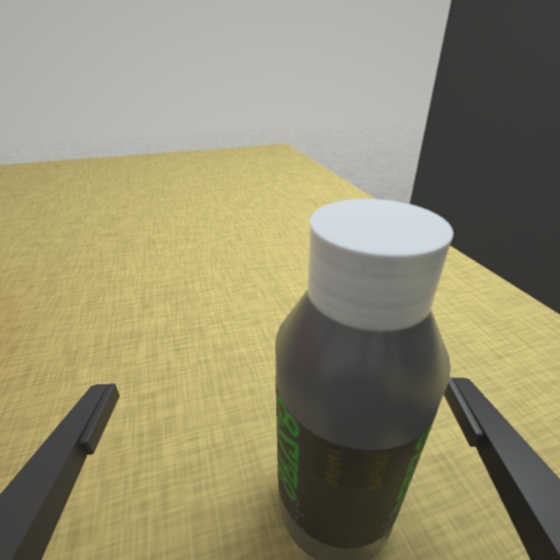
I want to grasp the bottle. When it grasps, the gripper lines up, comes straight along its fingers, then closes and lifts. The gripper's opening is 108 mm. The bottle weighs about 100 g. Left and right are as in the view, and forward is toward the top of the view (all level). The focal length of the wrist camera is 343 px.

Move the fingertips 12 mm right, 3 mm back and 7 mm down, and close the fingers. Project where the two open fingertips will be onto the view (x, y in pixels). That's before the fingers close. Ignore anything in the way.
(155, 409) and (475, 403)

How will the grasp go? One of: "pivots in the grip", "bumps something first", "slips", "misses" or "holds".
holds

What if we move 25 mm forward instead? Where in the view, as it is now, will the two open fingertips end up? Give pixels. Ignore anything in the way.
(143, 338) and (417, 333)

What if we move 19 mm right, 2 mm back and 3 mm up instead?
(172, 387) and (504, 381)

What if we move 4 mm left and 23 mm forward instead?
(131, 341) and (409, 336)

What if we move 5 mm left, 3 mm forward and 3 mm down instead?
(109, 387) and (421, 381)

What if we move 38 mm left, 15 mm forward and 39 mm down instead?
(66, 421) and (317, 416)

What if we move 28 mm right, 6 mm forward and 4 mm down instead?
(206, 381) and (511, 376)
